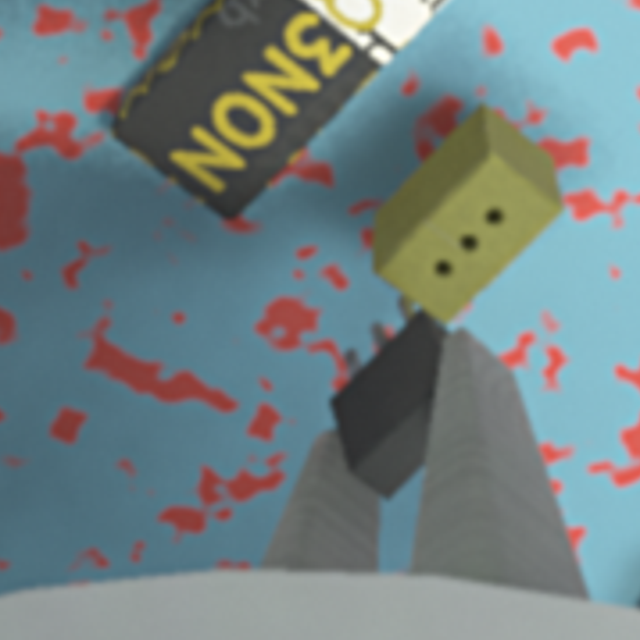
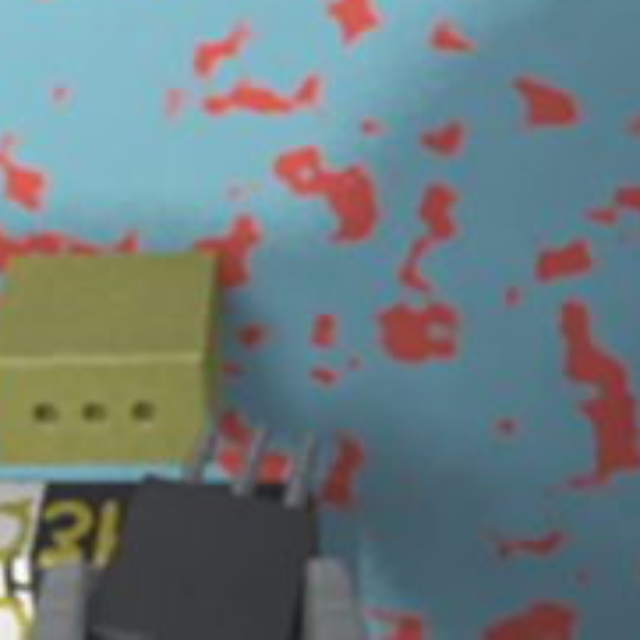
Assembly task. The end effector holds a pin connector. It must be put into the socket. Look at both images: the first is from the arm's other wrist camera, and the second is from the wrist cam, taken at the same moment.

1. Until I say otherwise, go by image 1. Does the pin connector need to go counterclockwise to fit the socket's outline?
Yes

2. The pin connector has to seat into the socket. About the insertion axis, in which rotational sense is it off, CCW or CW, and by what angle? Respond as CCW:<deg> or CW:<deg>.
CW:5.0

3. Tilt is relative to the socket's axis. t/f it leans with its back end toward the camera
true

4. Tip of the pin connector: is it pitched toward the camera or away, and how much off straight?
Away, 6.3°

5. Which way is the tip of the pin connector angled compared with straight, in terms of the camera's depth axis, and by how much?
Away from the camera, 6.3°

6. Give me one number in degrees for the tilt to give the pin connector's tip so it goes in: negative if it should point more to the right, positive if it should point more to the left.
-10.5°

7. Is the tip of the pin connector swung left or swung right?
It's swung left.

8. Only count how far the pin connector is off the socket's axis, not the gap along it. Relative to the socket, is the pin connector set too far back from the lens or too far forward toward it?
Too far back from the lens, 8 mm.

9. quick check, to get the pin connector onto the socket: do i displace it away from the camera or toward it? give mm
toward the camera, 8 mm

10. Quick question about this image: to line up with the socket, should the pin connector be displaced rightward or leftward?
It should be displaced rightward.
